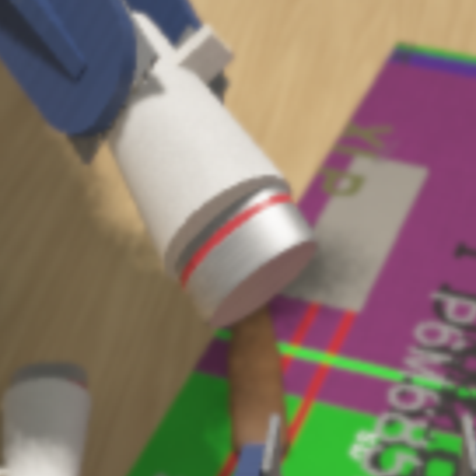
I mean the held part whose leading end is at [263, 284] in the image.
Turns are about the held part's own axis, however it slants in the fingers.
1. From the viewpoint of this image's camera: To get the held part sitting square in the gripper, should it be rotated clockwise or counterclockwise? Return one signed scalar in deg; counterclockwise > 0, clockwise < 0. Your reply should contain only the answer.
17
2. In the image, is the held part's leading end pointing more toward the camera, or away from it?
toward
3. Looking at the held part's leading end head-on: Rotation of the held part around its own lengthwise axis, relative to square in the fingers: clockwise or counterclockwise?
clockwise
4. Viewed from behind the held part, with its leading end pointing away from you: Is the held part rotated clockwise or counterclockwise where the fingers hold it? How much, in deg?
counterclockwise, 17°
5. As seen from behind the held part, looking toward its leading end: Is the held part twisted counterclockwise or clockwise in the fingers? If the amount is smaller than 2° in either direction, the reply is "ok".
counterclockwise
